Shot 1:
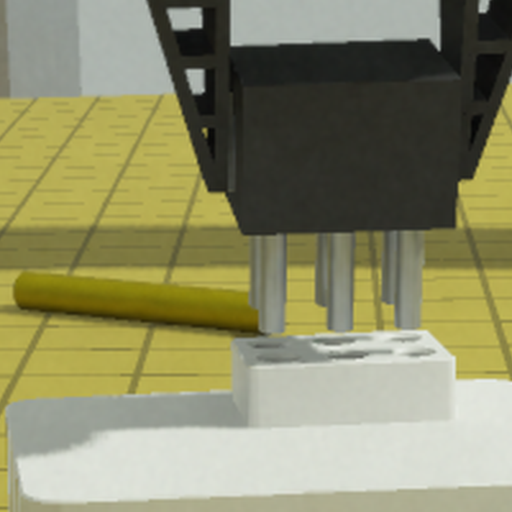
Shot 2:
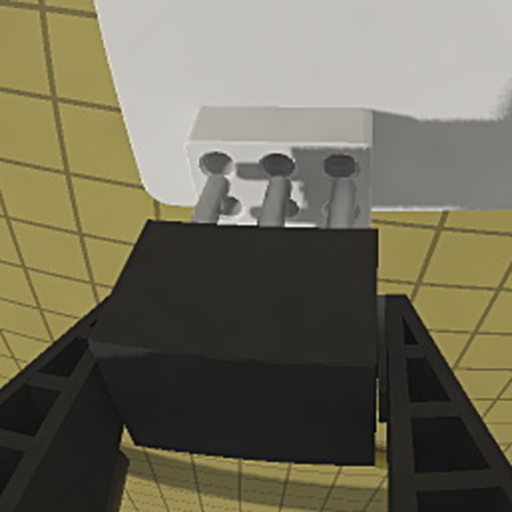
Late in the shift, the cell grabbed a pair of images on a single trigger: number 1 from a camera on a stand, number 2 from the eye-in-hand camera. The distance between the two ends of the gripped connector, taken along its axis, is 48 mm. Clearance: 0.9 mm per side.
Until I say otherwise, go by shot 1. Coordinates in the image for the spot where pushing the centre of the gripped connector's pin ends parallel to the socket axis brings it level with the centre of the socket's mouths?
[334, 347]

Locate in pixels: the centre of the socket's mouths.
[340, 347]

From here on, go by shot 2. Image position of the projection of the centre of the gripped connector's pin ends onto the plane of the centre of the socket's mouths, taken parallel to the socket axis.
[285, 189]

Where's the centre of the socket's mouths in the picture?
[280, 189]

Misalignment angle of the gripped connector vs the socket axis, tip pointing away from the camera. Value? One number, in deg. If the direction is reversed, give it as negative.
10.2

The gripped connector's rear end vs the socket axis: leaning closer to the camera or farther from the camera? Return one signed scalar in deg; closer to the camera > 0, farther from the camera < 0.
10.2

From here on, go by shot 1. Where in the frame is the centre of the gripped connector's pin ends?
[333, 314]

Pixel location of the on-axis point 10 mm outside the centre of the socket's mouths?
[338, 293]

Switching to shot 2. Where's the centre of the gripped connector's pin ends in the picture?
[282, 211]

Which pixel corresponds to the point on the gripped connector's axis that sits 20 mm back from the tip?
[266, 281]

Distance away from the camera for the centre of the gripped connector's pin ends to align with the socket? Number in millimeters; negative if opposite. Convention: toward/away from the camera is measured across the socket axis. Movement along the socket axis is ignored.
0.2

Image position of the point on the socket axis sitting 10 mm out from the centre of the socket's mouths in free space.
[275, 226]

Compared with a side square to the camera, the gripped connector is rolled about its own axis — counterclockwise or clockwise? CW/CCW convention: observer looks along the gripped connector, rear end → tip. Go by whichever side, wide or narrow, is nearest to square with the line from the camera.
counterclockwise
